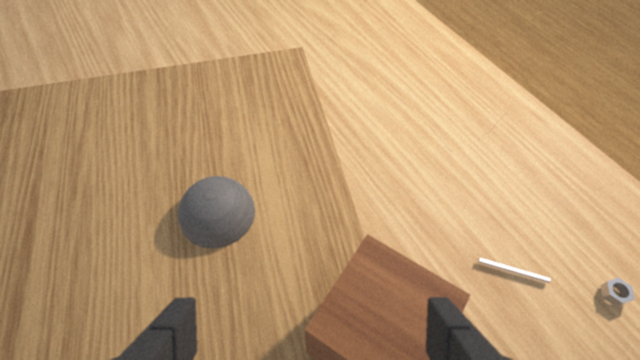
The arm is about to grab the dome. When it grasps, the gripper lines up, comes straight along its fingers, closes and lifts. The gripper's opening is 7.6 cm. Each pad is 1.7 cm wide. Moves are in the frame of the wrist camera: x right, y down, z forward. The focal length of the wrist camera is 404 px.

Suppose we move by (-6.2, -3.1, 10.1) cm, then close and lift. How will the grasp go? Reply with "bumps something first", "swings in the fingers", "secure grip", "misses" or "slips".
slips

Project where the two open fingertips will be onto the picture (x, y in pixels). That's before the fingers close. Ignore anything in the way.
(143, 208) and (274, 209)

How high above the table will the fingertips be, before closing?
1.3 cm

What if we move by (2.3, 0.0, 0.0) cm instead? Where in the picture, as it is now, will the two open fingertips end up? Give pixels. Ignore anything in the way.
(268, 325) and (496, 324)

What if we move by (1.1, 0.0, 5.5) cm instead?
(257, 282) and (419, 282)
